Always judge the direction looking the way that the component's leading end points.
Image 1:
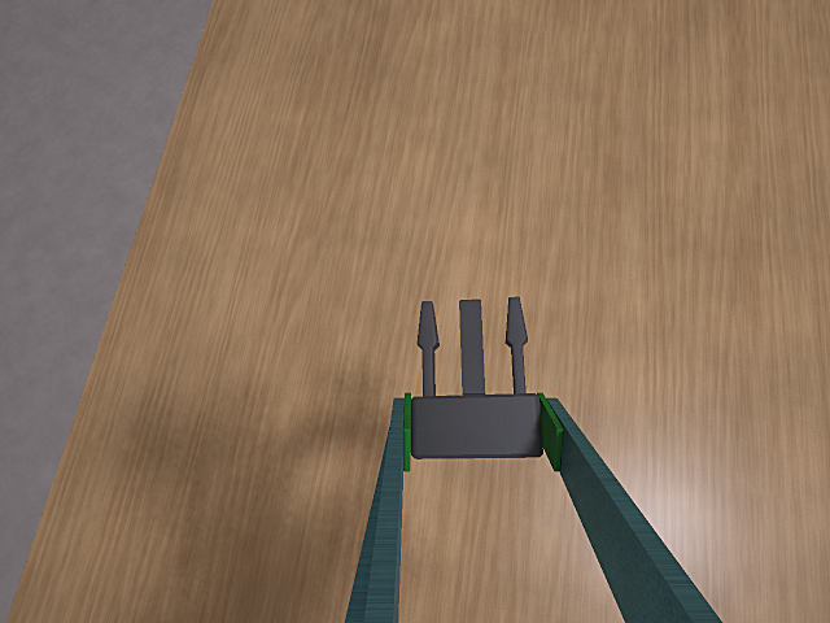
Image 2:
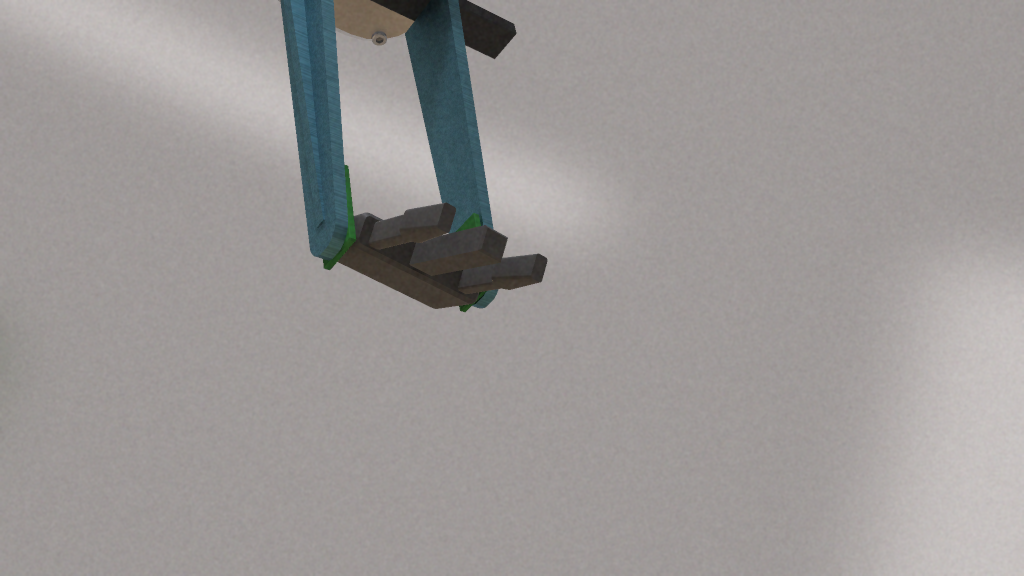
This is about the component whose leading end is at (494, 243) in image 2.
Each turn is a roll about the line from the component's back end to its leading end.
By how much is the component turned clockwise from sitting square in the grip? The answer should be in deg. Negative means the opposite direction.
-8
